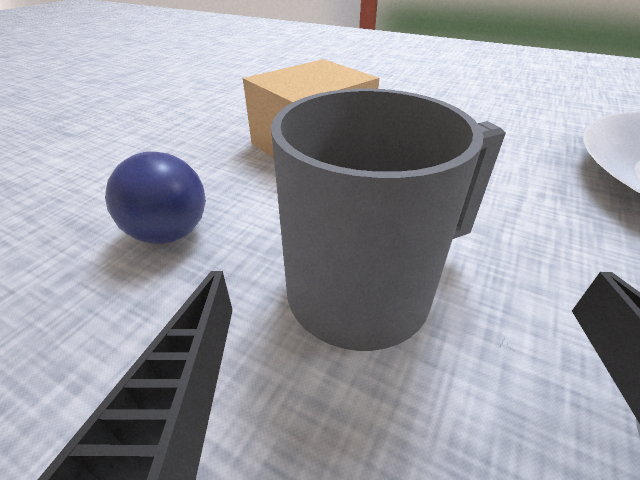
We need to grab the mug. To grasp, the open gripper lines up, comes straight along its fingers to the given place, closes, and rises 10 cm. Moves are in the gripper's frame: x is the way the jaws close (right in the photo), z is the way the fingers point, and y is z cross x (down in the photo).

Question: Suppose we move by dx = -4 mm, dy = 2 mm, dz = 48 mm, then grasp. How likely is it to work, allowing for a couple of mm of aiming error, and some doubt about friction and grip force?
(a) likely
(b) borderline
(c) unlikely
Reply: a

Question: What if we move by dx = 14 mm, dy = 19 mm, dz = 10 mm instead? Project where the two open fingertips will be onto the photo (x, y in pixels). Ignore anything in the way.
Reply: [282, 305] and [581, 306]

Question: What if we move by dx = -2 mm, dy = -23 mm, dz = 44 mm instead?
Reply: [235, 150] and [539, 149]

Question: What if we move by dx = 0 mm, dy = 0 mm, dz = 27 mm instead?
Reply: [243, 232] and [542, 232]

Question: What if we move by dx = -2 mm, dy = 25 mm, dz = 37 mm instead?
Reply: [249, 262] and [501, 262]

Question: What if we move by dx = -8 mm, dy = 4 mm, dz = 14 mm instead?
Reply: [215, 267] and [531, 268]

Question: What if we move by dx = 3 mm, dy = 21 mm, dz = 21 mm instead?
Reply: [256, 285] and [534, 286]

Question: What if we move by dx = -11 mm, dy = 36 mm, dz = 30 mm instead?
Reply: [230, 293] and [478, 294]

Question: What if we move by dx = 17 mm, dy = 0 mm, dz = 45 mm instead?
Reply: [294, 202] and [564, 202]
